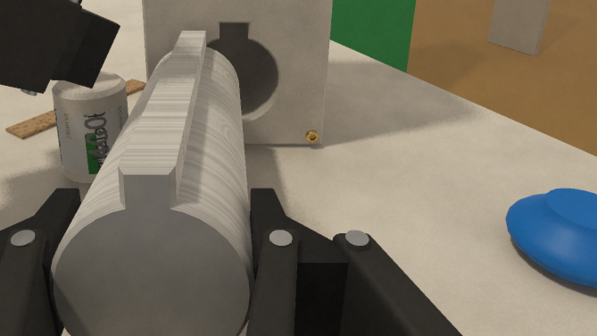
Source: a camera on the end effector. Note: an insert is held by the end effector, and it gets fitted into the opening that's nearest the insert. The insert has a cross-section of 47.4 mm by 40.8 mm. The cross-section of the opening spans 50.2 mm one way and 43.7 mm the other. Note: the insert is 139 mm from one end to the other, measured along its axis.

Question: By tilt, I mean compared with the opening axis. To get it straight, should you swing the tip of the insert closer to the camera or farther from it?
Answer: closer
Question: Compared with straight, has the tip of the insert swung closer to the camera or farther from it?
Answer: farther
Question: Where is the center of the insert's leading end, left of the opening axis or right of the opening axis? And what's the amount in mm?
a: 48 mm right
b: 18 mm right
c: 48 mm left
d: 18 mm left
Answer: d
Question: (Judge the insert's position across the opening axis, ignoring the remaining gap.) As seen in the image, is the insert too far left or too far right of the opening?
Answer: Too far left
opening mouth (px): [233, 81]
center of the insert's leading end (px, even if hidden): [195, 87]
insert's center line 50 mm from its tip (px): [186, 127]
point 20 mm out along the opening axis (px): [234, 97]
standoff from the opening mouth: 9 mm
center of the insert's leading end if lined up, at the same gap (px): [233, 87]
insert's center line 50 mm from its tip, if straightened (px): [187, 138]
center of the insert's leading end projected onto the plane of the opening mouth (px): [196, 81]
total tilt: 5 degrees
